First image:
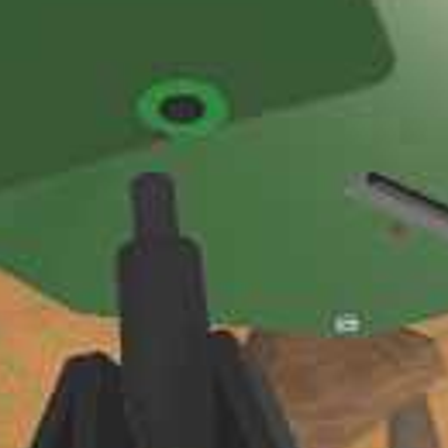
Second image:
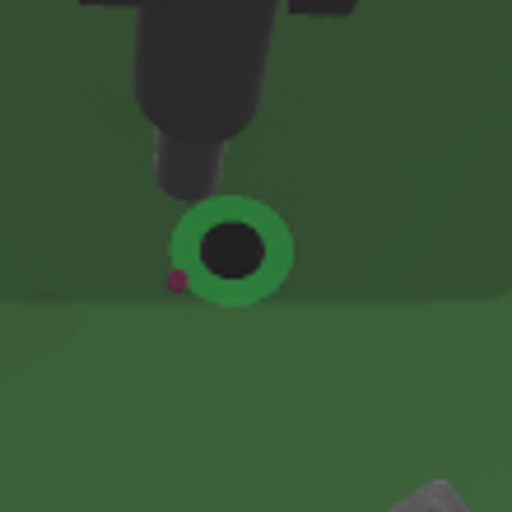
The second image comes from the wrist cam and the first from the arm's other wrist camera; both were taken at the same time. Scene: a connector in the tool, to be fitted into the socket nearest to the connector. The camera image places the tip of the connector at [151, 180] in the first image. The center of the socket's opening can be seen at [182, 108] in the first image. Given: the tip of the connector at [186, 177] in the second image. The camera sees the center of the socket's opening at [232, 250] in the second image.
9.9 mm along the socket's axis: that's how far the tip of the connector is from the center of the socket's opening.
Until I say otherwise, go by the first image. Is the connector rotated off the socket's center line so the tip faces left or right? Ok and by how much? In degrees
left, 5°
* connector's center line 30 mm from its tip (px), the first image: [171, 411]
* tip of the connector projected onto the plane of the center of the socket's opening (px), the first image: [154, 116]
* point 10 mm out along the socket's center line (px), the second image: [232, 177]
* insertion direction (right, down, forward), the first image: [0.00, -0.94, 0.34]
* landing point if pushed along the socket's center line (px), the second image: [189, 249]
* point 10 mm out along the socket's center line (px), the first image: [181, 174]
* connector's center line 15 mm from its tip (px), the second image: [201, 48]

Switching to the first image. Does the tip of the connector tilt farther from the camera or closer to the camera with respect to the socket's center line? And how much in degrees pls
farther, 2°

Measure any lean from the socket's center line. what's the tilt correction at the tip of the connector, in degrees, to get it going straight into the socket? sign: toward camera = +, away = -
+2°

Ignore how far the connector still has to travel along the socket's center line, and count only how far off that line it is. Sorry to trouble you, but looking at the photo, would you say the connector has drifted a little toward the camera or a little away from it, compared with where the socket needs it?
away
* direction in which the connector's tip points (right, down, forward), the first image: [-0.10, -0.93, 0.37]
